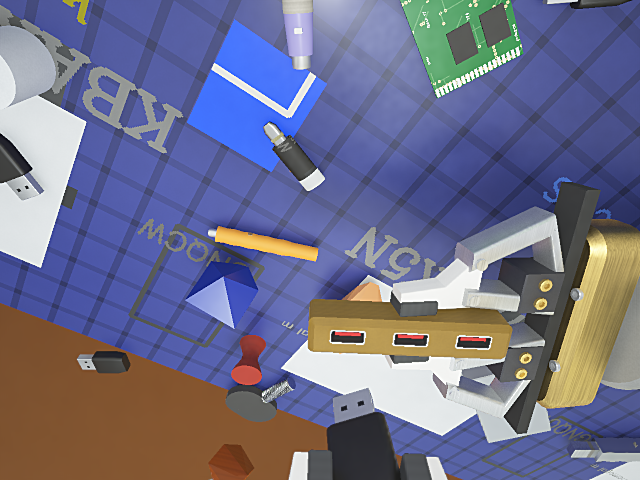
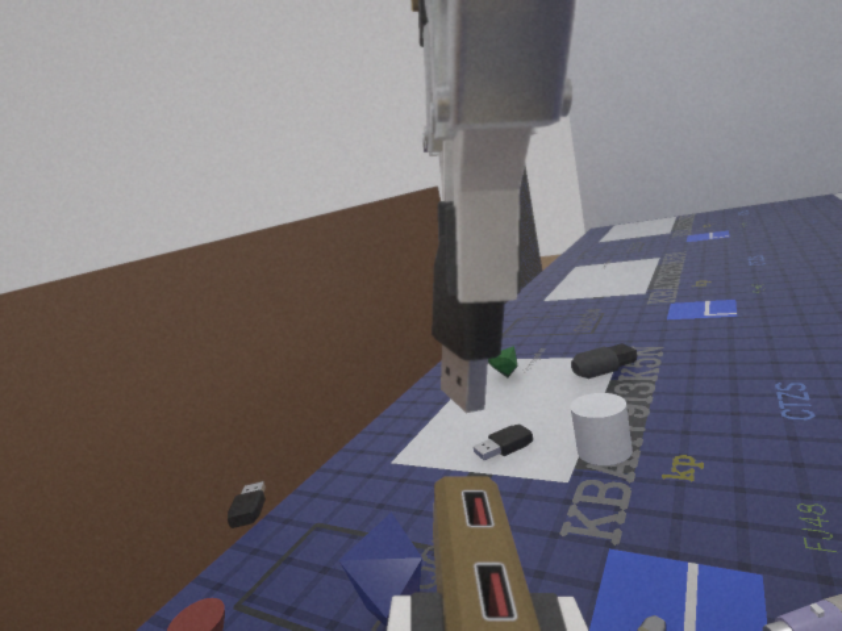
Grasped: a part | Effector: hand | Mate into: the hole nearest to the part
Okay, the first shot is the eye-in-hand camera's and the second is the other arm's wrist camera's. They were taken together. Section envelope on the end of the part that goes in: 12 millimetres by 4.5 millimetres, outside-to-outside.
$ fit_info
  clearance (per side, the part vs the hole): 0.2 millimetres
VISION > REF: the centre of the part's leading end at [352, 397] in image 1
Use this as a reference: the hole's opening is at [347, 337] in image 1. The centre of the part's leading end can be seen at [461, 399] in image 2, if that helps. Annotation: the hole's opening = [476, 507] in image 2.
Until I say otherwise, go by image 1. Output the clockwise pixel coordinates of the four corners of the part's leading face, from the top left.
[332, 397], [368, 386], [372, 397], [336, 408]

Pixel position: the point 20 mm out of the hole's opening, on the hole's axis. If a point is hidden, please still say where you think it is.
[351, 373]

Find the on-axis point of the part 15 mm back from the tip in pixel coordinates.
[358, 436]

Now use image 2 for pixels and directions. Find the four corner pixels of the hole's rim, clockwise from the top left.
[463, 491], [484, 491], [492, 525], [469, 525]

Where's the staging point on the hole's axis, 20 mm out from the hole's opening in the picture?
[481, 425]

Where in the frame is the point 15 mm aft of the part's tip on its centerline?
[465, 331]

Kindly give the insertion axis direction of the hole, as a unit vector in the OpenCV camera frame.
[-0.02, 0.97, 0.25]

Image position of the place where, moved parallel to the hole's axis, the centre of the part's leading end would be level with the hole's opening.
[456, 508]

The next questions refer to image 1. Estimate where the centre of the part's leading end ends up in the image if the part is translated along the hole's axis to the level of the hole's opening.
[347, 347]

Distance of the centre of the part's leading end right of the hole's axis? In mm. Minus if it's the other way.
-1

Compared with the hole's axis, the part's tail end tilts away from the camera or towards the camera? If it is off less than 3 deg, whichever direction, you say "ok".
ok

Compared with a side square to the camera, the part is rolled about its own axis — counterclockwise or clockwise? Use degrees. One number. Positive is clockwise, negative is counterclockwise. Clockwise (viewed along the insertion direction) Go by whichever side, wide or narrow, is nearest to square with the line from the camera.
-10

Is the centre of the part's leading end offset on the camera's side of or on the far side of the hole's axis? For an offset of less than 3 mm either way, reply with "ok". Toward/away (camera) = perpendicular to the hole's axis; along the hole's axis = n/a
Far side

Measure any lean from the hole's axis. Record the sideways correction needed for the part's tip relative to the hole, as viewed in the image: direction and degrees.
Right, 2°

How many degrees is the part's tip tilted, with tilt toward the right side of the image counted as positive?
-2°

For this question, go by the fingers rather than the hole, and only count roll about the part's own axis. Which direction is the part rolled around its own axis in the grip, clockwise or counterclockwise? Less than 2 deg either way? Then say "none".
Counterclockwise

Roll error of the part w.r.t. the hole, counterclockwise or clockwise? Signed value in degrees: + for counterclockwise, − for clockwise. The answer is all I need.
+21

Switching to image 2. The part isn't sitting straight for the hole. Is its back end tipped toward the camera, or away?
Toward

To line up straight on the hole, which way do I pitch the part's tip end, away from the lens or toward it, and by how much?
Toward the lens, 2°
